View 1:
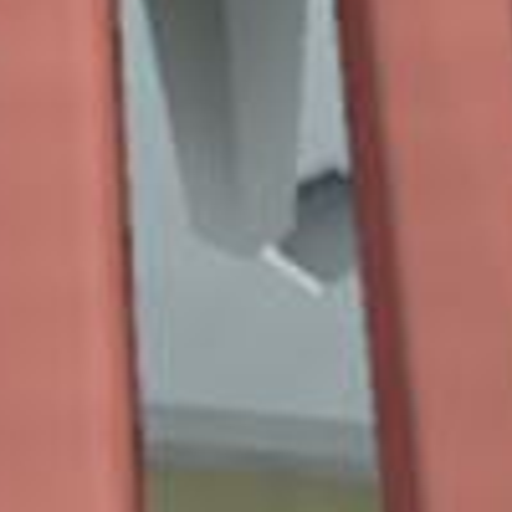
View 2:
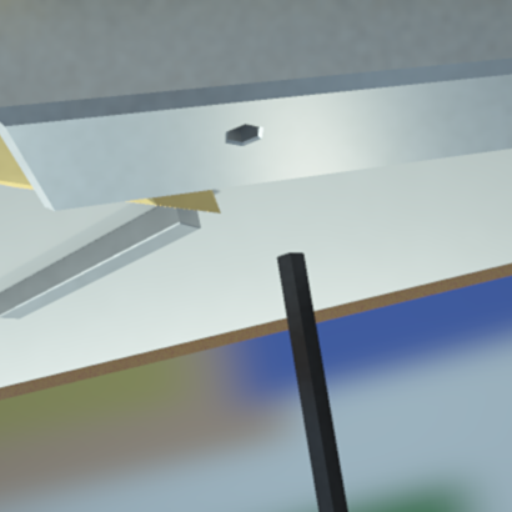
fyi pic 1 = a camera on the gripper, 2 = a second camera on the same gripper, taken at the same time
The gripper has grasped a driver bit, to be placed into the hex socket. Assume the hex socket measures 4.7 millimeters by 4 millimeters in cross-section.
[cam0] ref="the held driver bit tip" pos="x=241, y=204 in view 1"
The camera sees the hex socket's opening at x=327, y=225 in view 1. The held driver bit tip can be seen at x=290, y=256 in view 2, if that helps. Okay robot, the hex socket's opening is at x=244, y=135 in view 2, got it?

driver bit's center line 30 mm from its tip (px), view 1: x=229, y=52
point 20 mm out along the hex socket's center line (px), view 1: x=295, y=151
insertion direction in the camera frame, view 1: [0.07, 0.12, 0.99]
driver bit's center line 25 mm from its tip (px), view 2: x=325, y=461
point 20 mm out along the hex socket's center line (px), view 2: x=279, y=285
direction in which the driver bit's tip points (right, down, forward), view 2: [-0.17, -0.98, 0.13]
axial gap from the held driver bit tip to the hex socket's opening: 17.1 mm
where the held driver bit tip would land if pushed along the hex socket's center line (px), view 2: x=259, y=127
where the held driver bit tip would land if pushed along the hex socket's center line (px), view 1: x=275, y=259
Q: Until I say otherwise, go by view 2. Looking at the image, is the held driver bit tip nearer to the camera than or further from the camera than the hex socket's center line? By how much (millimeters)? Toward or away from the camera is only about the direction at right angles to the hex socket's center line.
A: nearer, 1.1 mm
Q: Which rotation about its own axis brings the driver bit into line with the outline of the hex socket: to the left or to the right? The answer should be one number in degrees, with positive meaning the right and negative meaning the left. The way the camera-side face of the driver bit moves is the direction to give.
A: 10
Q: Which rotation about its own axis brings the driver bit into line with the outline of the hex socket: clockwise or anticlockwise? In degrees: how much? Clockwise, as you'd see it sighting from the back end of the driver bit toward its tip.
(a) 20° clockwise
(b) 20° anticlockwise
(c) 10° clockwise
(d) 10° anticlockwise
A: c
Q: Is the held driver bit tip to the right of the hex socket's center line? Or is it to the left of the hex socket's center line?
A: right
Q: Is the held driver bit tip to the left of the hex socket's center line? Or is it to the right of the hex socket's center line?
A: right
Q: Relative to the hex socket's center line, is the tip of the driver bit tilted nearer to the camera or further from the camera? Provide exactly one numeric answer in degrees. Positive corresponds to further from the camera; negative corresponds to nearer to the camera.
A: 1
